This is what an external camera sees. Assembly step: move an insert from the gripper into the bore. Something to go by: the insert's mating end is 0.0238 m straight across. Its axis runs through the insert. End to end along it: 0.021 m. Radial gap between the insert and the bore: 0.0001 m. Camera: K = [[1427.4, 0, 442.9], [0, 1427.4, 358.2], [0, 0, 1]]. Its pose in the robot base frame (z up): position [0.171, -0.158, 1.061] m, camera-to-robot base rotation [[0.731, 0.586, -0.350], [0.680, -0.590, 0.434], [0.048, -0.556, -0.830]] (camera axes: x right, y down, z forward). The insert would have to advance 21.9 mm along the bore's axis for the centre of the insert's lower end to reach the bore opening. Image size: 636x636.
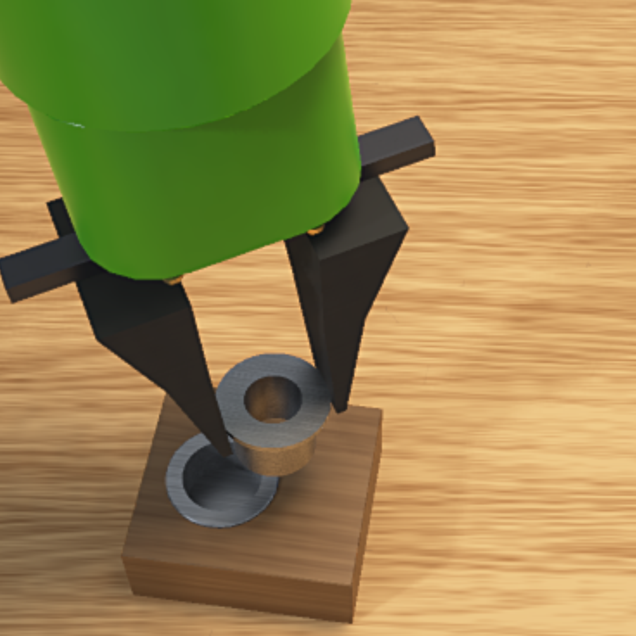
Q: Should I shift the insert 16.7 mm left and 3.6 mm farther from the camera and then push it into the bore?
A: No. Swing the insert's upper end 2.4° closer to the camera, pivoting on its lower end. Then make that move, and guide it straight in.

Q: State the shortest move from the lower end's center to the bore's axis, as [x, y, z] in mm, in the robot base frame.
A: [-12.8, -11.3, 0.0]

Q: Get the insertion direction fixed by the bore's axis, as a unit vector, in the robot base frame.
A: [0.00, 0.00, -1.00]

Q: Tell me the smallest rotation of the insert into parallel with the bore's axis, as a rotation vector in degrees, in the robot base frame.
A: [3, 1, 0]

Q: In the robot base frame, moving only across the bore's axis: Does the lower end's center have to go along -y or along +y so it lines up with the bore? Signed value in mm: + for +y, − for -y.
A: -11.3
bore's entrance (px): [222, 475]
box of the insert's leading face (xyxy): [233, 407, 316, 476]
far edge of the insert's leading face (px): [270, 408]
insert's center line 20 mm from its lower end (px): [273, 402]
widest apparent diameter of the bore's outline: 80 px
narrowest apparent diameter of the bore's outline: 69 px
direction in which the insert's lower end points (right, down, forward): [-0.07, 0.59, 0.80]
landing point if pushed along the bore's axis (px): [278, 478]
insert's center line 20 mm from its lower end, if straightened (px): [271, 404]
